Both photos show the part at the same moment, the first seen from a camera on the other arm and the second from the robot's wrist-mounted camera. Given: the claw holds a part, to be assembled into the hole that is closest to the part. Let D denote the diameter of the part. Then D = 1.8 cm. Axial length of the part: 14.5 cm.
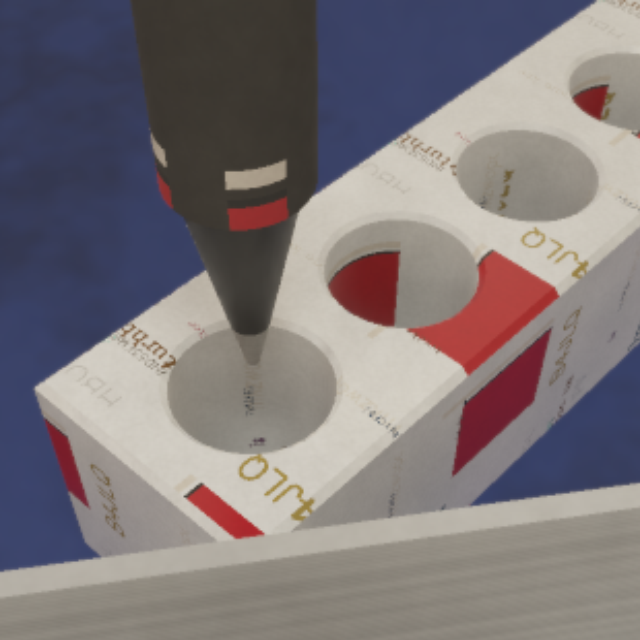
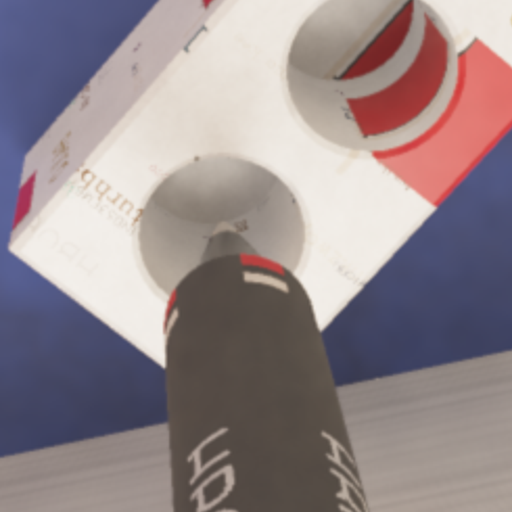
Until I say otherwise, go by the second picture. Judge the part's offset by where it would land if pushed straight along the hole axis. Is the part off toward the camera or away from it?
toward
